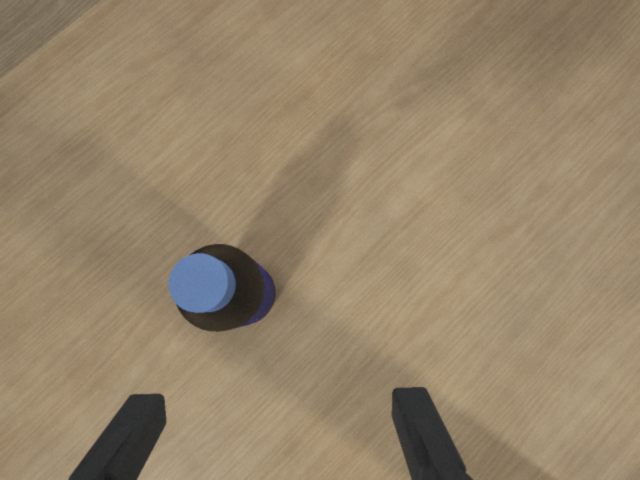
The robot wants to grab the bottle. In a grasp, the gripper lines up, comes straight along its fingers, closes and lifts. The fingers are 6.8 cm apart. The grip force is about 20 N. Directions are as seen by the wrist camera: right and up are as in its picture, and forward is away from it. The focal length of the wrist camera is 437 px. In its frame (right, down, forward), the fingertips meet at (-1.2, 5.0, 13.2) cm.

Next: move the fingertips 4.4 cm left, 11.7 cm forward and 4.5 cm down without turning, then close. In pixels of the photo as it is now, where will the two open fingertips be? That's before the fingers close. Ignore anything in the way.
(160, 408) and (280, 405)

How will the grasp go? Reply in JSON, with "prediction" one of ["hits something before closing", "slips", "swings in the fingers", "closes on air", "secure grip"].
{"prediction": "closes on air"}

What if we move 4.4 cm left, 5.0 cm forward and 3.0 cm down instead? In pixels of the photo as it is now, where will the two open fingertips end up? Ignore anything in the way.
(102, 434) and (266, 430)

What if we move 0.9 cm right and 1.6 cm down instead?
(197, 461) and (422, 455)
